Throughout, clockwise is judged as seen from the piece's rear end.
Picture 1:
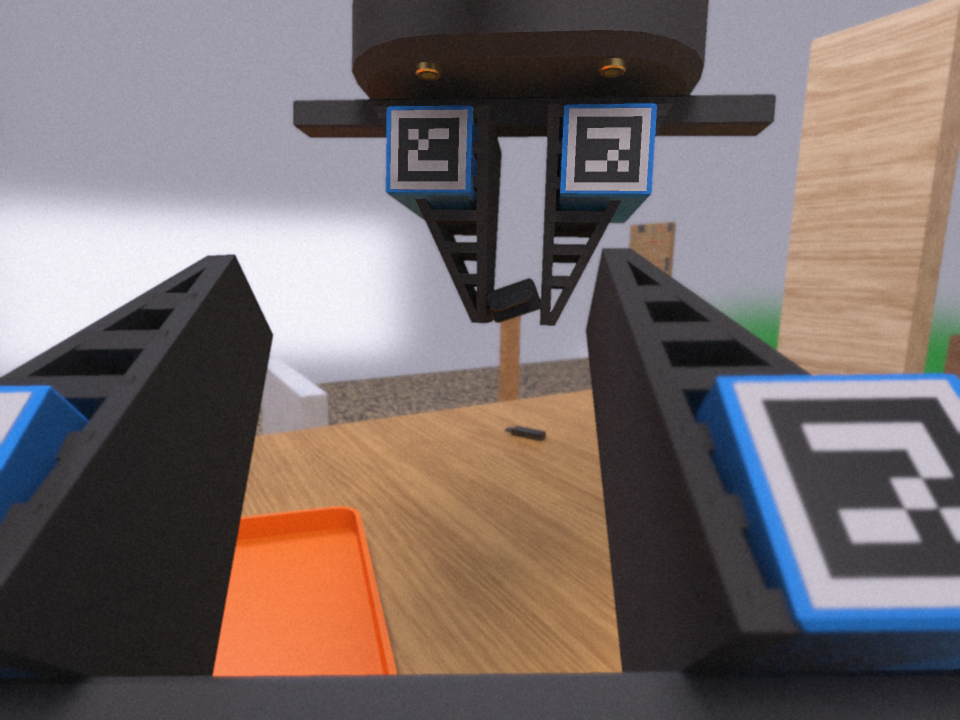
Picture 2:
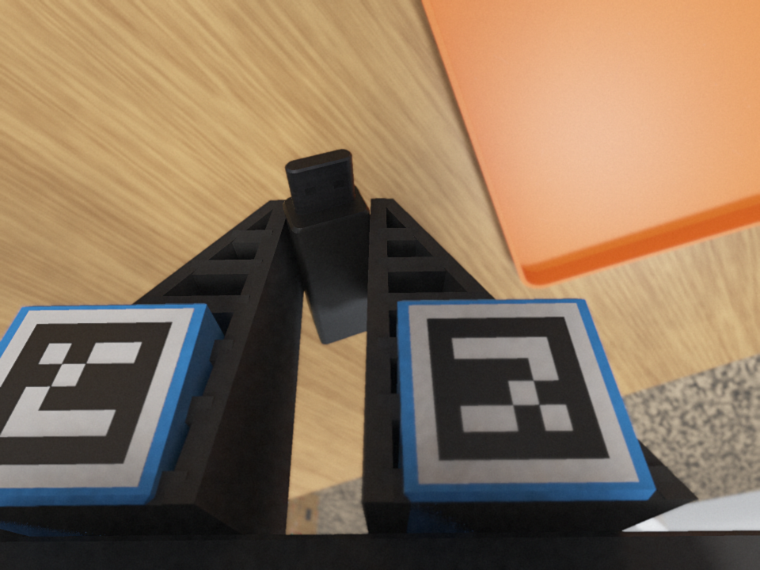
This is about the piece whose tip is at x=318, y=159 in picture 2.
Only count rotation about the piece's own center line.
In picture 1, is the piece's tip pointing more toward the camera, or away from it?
toward
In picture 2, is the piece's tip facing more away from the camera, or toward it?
toward
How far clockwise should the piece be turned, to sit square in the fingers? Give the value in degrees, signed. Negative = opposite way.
-21
